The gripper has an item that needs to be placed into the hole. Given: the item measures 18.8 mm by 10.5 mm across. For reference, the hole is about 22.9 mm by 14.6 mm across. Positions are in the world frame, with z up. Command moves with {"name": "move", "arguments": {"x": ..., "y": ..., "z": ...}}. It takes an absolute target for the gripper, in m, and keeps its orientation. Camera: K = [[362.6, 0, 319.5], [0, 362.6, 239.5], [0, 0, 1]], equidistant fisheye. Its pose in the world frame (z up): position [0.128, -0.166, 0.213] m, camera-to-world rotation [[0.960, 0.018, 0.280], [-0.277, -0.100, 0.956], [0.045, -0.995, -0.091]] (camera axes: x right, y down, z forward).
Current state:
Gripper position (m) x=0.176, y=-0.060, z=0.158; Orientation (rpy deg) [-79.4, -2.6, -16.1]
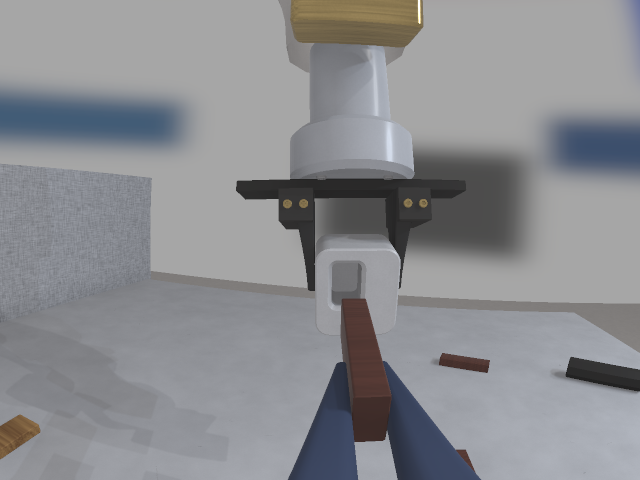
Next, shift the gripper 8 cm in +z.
{"name": "move", "arguments": {"x": 0.176, "y": -0.060, "z": 0.238}}
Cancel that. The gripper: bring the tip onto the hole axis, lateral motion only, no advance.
{"name": "move", "arguments": {"x": 0.175, "y": -0.060, "z": 0.162}}
